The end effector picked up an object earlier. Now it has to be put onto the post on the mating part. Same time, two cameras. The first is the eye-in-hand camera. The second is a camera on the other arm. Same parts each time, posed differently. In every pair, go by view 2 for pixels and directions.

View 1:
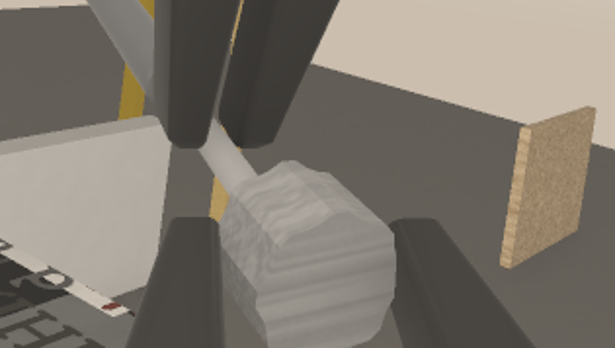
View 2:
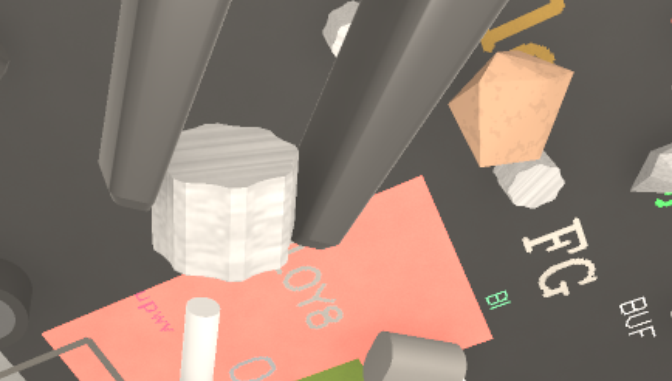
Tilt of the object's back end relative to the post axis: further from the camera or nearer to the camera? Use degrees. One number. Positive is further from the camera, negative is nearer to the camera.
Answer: -2
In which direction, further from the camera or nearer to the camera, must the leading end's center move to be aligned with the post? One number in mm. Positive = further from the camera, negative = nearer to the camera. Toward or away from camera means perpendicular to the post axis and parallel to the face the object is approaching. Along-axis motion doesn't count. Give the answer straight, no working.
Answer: 2
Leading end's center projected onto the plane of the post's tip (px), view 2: (214, 316)

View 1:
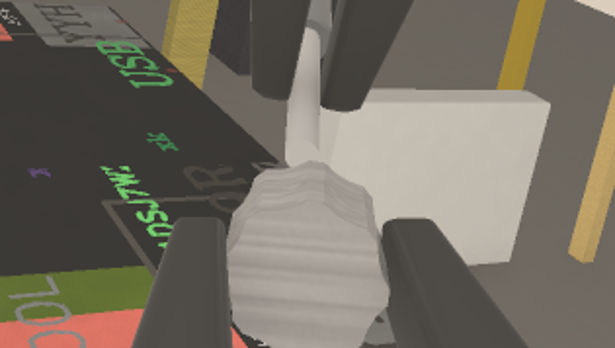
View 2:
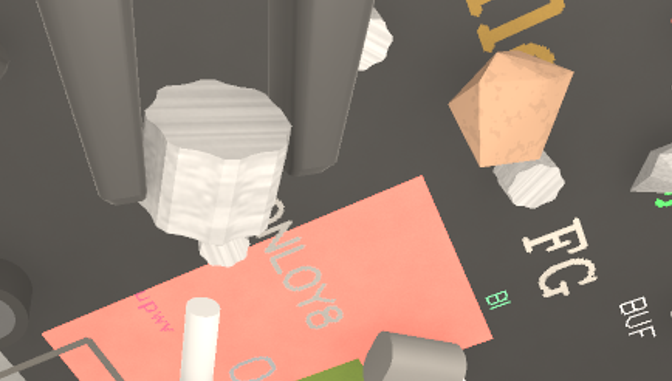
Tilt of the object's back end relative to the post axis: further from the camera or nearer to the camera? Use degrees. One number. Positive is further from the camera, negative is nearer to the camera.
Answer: -9
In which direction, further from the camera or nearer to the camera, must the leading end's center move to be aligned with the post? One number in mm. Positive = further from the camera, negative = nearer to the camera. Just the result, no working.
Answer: -1
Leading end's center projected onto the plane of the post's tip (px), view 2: (195, 302)

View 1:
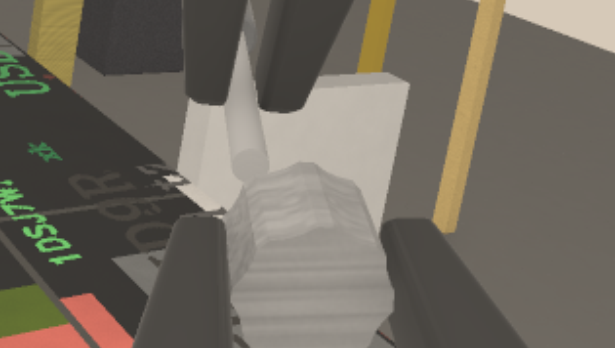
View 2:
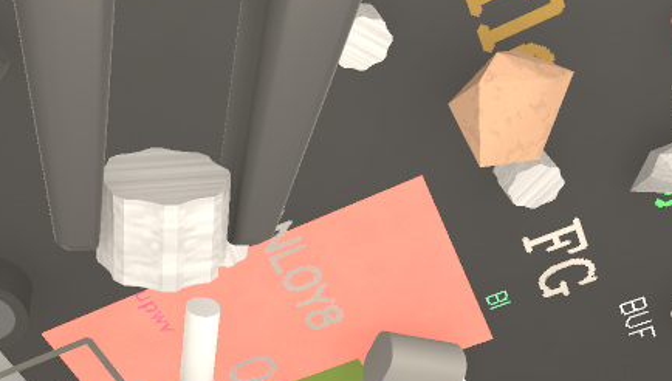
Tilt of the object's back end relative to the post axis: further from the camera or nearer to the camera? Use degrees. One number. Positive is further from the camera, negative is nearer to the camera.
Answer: 1
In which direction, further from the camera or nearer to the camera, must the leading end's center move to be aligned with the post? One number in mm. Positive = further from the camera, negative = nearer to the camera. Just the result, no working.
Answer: -4
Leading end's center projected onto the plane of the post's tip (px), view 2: (159, 286)

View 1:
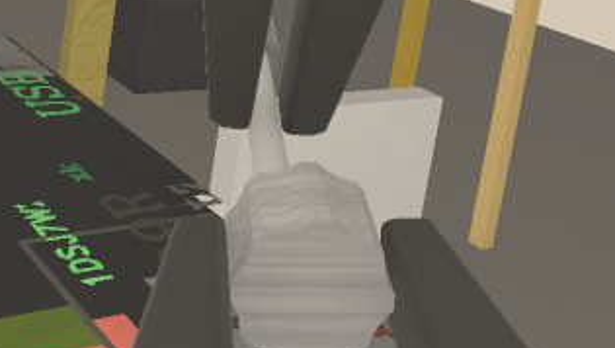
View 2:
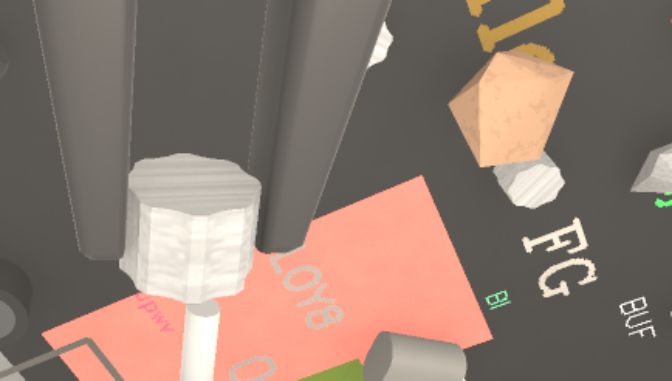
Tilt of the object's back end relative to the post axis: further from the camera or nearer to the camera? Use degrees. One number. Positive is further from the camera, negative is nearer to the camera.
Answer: 0
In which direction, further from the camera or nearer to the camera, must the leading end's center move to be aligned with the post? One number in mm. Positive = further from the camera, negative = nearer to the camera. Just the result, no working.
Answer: -1
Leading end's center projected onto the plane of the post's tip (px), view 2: (182, 299)
